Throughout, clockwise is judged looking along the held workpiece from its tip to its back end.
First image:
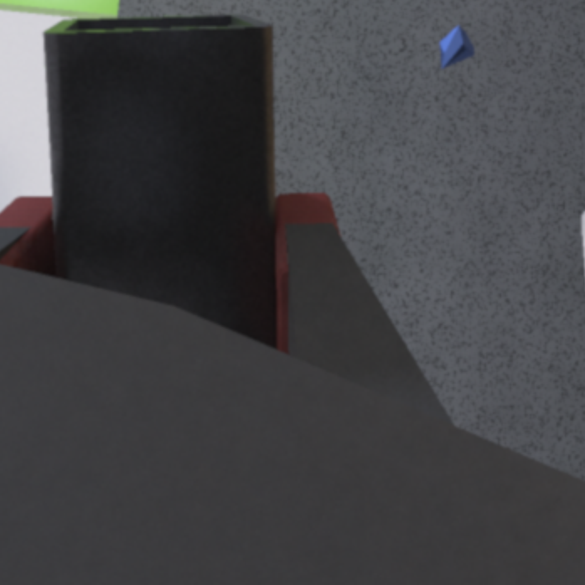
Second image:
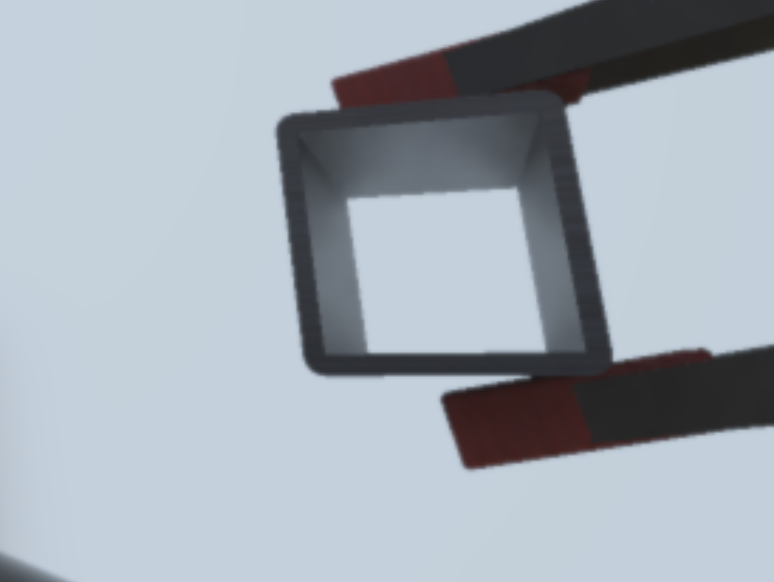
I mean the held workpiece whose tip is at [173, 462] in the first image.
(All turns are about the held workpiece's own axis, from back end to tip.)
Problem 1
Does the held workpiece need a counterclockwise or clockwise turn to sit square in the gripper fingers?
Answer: counterclockwise
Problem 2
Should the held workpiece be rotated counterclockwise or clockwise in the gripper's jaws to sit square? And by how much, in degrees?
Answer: 10° counterclockwise
